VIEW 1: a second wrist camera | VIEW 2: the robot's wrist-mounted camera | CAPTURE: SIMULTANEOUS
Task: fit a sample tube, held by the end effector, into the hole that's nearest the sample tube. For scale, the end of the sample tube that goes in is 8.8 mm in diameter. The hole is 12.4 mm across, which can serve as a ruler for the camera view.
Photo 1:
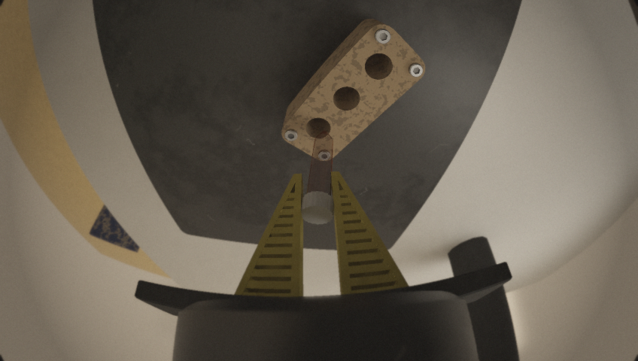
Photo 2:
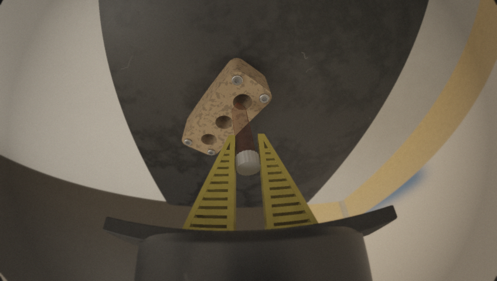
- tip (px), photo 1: (324, 132)
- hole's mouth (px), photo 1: (318, 128)
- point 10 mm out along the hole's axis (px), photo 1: (317, 140)
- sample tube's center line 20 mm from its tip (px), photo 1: (322, 158)
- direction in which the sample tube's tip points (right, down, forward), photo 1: [0.07, -0.72, 0.69]
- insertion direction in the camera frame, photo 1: [0.01, -0.72, 0.69]
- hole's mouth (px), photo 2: (242, 102)
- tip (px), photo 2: (237, 103)
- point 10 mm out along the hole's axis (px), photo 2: (243, 111)
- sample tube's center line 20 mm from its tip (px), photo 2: (241, 124)
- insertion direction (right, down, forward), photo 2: [-0.08, -0.72, 0.69]
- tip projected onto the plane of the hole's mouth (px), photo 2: (237, 101)
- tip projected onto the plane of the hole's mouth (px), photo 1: (324, 129)

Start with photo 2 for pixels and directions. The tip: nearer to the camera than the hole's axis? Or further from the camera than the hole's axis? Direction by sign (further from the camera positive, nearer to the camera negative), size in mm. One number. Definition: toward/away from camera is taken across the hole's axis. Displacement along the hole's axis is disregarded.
-1

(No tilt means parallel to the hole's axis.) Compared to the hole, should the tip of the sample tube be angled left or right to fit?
Right.

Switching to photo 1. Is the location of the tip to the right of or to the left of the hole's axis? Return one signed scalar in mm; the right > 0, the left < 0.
3
